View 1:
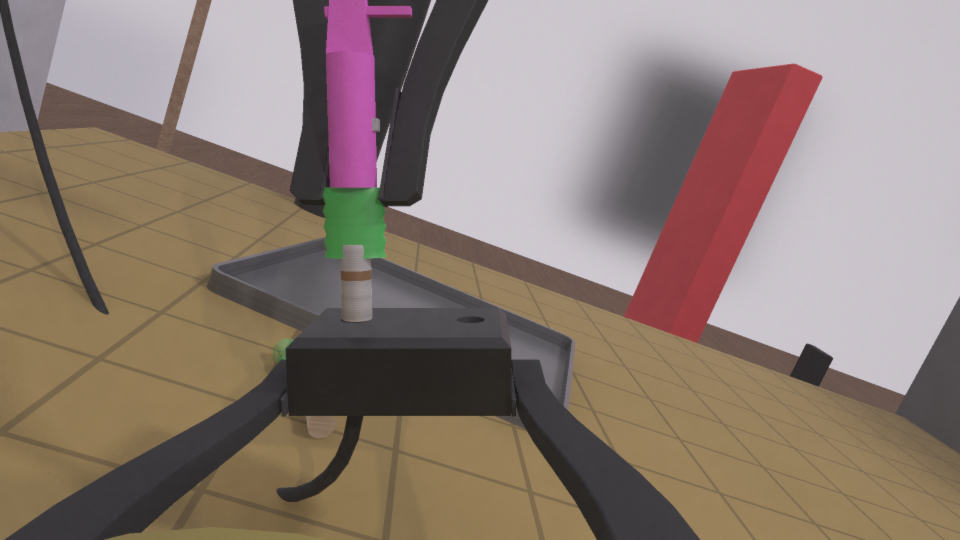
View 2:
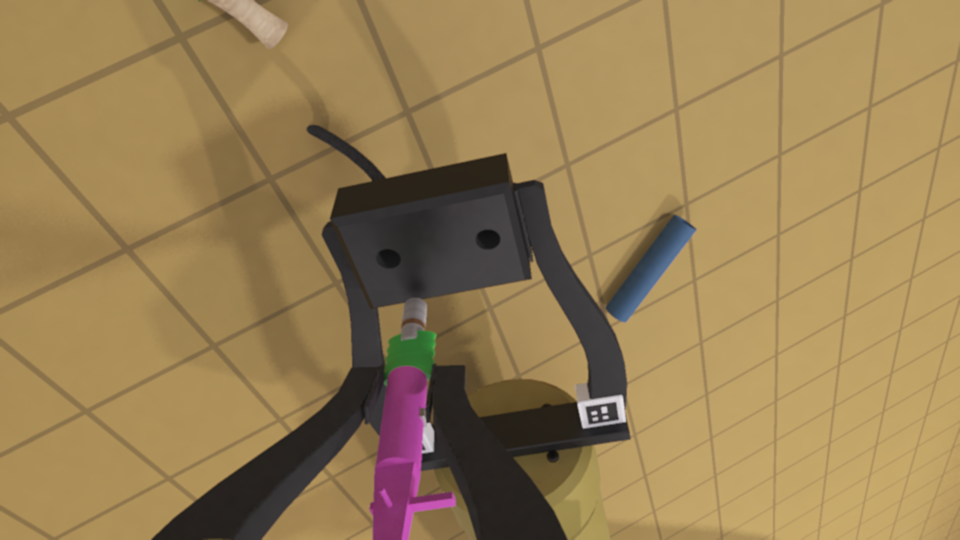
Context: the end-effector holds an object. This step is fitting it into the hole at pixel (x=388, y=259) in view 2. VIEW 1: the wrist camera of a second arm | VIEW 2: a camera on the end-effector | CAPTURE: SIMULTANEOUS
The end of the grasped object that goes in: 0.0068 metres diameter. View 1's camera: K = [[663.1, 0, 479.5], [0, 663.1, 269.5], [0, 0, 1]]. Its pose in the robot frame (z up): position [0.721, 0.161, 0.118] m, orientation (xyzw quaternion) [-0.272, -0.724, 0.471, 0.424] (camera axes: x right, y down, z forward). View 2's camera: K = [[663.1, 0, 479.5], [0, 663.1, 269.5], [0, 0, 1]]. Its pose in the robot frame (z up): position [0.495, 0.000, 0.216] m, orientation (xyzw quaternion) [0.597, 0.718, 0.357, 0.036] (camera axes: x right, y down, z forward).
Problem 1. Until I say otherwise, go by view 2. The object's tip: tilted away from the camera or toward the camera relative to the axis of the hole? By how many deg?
1.7° away

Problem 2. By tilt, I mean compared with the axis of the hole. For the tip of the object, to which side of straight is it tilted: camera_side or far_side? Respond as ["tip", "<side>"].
["tip", "far_side"]

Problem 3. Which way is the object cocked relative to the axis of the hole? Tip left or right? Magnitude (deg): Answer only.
0.9° right

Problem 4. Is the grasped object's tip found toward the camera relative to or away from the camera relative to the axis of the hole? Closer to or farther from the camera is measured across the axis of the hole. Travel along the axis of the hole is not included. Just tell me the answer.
away

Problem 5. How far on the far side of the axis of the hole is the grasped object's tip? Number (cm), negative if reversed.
+1.34
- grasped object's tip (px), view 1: (357, 318)
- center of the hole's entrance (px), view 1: (354, 319)
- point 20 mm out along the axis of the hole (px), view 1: (352, 240)
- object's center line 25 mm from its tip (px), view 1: (354, 208)
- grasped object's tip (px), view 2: (415, 306)
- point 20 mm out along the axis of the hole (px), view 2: (381, 305)
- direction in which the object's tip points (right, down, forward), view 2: [-0.01, -0.60, 0.80]
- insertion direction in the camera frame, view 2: [-0.02, -0.63, 0.78]
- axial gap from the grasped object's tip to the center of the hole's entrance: 0.40 cm
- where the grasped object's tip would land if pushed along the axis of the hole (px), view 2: (416, 297)
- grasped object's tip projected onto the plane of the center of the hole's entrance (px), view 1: (357, 336)

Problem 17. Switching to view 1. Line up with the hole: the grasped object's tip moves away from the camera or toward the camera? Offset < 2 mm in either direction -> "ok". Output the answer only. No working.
away

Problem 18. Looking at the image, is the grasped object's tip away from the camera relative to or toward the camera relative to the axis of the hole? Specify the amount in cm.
1.63 cm toward
